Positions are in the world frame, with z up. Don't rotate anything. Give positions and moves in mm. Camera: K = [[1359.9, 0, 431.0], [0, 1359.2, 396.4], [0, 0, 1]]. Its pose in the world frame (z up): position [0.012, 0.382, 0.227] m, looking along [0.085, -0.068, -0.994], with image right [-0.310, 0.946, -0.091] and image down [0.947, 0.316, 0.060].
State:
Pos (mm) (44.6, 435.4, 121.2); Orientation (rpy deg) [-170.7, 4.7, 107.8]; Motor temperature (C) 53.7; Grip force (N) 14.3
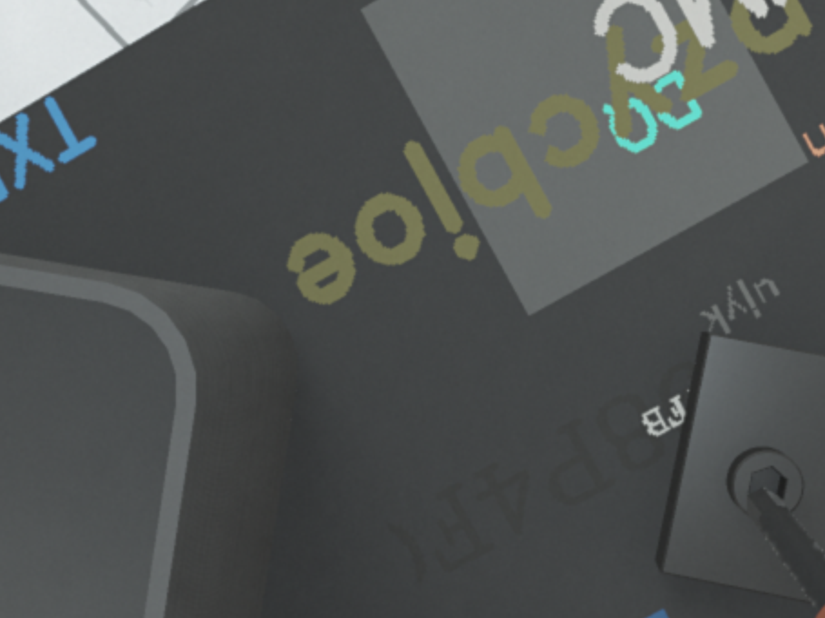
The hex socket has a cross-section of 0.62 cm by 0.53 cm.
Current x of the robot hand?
44.6
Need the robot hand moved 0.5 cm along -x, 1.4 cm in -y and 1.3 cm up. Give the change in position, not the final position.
(-5.0, -14.0, 13.0)
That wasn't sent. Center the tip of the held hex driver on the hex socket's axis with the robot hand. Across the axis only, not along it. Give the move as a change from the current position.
(-2.7, 0.4, 0.0)
